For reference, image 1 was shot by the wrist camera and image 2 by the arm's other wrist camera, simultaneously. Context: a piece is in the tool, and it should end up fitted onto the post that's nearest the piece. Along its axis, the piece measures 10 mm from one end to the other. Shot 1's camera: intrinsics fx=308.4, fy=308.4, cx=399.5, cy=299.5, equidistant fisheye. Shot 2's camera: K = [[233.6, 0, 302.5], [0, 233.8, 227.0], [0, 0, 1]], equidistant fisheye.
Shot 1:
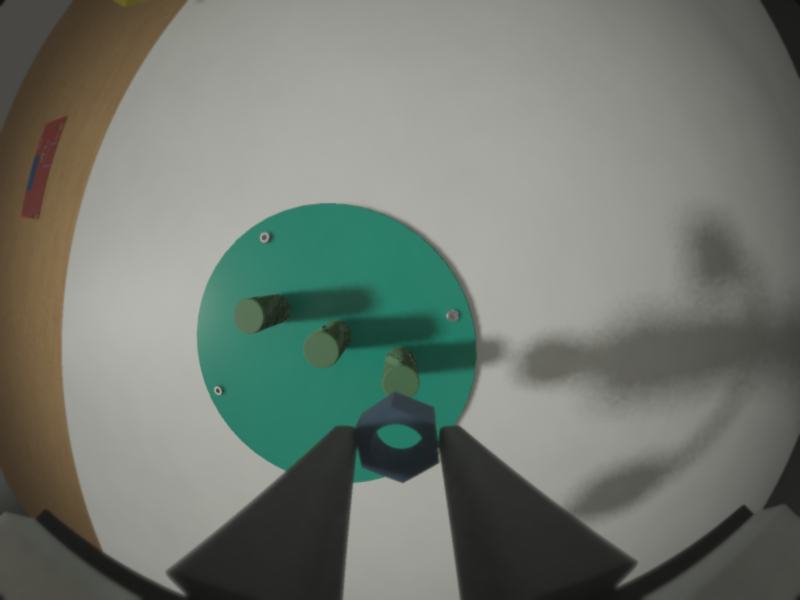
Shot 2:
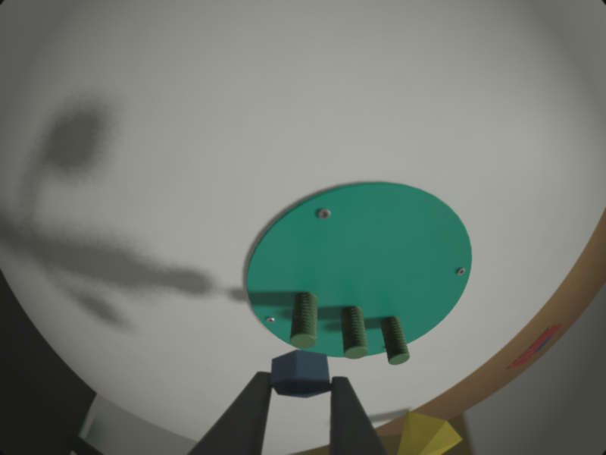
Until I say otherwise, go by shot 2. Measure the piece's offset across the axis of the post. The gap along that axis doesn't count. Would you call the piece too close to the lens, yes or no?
Yes
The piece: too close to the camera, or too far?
Too close
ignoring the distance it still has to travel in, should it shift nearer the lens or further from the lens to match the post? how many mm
further from the lens, 7.8 mm
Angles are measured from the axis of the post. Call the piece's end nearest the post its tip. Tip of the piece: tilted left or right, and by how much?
Left by 4.7°
